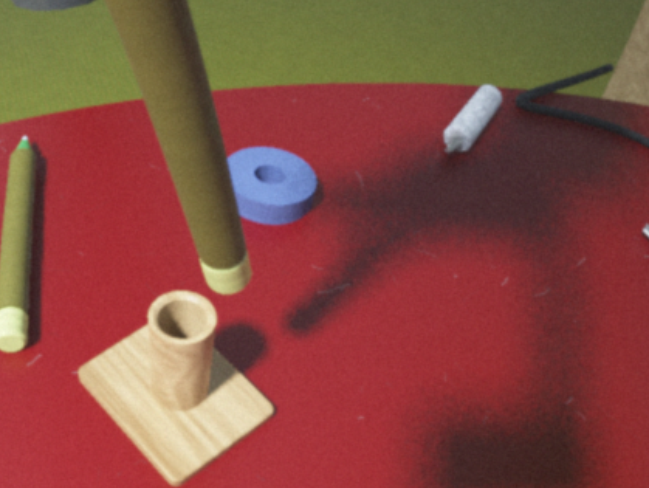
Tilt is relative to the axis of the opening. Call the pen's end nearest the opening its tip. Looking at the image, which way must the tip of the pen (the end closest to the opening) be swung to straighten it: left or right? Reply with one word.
left

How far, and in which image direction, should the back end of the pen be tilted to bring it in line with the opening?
12° to the right

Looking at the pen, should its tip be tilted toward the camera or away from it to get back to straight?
toward

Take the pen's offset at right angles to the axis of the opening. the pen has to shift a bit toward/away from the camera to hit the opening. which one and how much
toward, 1.8 mm

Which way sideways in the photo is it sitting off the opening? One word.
right

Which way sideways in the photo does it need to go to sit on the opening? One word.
left

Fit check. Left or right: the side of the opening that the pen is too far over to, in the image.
Right
